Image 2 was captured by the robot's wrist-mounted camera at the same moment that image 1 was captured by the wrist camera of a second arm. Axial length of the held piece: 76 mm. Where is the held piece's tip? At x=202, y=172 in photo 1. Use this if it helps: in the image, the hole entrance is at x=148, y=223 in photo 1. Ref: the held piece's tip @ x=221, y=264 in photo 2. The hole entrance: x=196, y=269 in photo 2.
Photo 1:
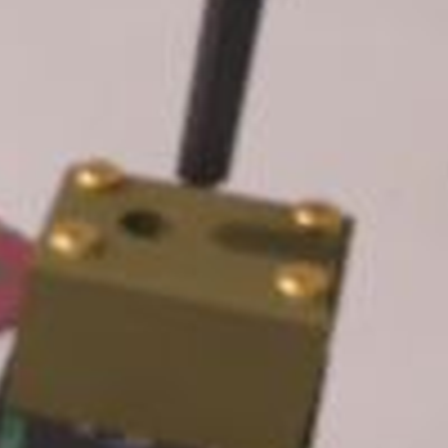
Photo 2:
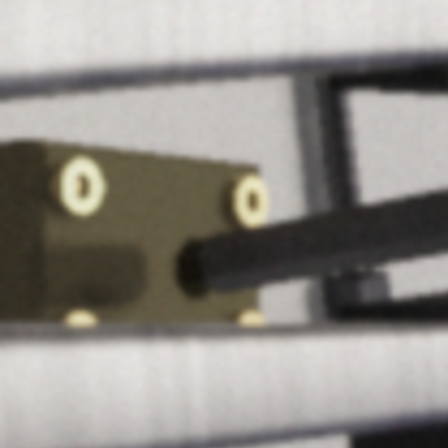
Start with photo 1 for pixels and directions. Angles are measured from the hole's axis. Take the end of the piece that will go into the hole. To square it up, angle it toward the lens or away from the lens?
Toward the lens
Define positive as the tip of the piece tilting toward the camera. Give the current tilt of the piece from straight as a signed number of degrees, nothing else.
-7.3
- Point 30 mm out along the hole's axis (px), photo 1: x=188, y=32
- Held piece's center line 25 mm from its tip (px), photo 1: x=231, y=17
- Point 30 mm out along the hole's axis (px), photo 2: x=376, y=267
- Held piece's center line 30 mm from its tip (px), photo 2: x=417, y=227
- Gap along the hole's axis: 10.0 mm
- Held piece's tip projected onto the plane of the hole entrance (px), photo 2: x=165, y=264
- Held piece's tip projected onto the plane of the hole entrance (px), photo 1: x=188, y=232
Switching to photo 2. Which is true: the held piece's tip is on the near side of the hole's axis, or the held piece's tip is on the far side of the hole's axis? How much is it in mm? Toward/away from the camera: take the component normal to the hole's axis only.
Near side, 5.7 mm
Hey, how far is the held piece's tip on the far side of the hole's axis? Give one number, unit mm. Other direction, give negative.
-5.7
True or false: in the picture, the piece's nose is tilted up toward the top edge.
False
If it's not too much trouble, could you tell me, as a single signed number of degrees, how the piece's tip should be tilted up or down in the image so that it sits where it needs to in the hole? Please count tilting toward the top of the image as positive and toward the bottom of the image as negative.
+7.3°
